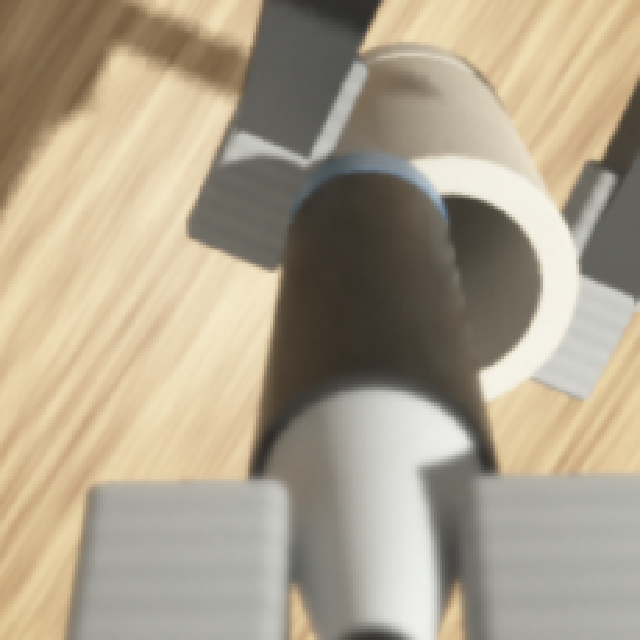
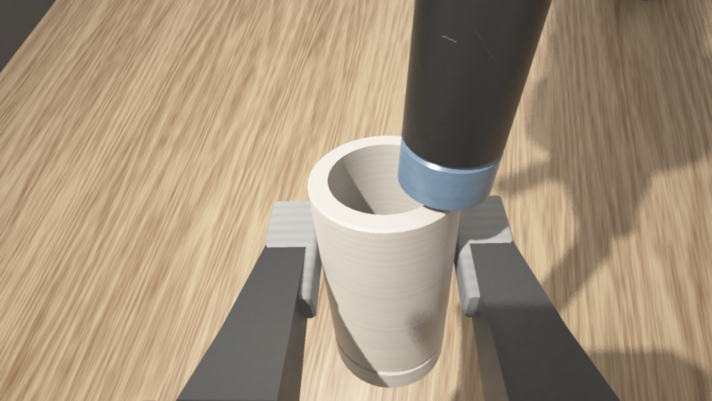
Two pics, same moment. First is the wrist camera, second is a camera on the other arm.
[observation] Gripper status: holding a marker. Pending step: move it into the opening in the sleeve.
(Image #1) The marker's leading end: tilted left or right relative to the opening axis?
Right

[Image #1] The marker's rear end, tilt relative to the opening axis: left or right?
Left
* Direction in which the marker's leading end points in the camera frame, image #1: [0.08, -0.35, 0.93]
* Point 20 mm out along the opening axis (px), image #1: (462, 372)
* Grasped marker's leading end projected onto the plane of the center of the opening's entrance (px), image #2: (442, 185)
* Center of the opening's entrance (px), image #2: (384, 175)
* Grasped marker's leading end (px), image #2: (443, 182)
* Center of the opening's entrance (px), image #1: (440, 289)

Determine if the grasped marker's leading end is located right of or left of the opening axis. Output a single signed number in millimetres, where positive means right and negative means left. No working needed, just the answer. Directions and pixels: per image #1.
-5.6

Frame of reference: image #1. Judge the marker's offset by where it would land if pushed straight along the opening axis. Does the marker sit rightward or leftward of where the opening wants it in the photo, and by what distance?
Leftward, 5.6 mm
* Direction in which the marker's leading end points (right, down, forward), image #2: [-0.01, 0.73, 0.69]
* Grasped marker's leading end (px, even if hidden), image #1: (367, 226)
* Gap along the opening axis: 0.7 mm
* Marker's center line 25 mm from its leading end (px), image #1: (368, 303)

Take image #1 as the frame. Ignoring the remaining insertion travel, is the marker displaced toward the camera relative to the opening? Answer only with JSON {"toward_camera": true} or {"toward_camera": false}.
{"toward_camera": true}
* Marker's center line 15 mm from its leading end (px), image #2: (460, 98)

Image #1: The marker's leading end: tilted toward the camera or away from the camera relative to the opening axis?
Away

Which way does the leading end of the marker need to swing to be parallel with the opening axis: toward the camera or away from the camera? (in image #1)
Toward
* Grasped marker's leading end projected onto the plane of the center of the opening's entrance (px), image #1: (366, 224)

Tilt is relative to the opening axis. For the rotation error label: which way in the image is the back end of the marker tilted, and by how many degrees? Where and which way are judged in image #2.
Right, 4.5°

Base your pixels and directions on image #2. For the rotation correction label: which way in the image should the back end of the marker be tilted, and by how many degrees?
Left, 4.5°
